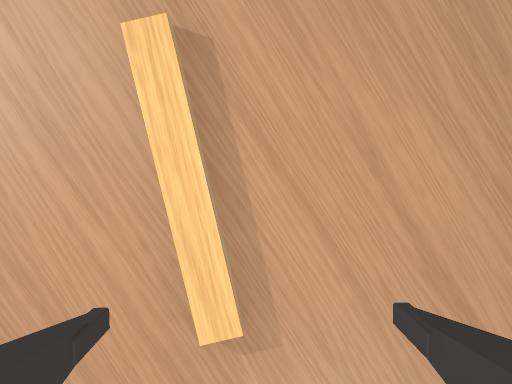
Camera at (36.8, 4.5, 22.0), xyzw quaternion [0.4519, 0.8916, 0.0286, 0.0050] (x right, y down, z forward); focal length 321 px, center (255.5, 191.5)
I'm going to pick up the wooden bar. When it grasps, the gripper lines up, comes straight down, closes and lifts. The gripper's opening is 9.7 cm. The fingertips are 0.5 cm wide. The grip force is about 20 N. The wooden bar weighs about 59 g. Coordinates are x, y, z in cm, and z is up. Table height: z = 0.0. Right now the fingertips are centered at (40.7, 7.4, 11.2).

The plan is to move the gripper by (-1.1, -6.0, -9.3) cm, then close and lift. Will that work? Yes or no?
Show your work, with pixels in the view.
Open fingertips: (105, 181) and (261, 179)
Their height above the table: 1.9 cm
Way in: clear.
Between the pads: nothing. They close 0.3 cm short of it.
Answer: No

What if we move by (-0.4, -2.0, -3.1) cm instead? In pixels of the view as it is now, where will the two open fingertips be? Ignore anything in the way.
(108, 253) and (331, 250)

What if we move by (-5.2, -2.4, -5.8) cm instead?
(179, 160) and (368, 158)
